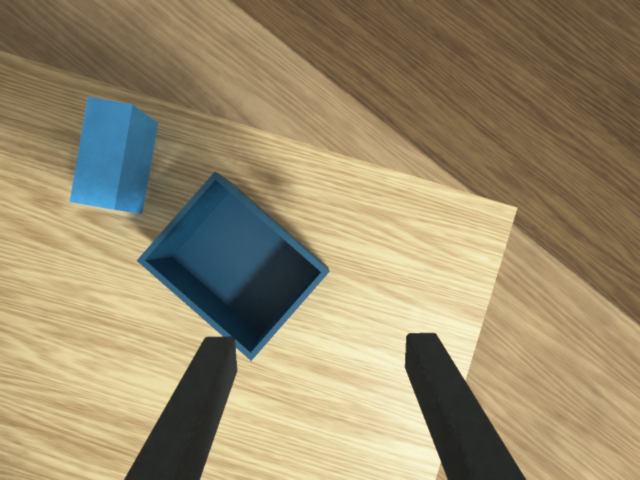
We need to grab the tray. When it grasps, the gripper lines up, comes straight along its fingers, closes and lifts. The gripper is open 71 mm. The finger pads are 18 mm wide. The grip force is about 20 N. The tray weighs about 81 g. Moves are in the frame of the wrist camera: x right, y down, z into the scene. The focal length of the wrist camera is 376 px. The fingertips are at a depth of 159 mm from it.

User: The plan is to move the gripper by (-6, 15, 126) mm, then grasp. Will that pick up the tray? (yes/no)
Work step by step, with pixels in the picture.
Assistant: Open fingertips: (265, 322) and (359, 320)
Their height above the table: 15 mm
Way in: a finger hits the tray at (249, 359).
Answer: no

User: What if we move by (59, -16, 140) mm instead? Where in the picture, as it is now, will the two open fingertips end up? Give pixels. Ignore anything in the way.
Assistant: (349, 279) and (438, 278)
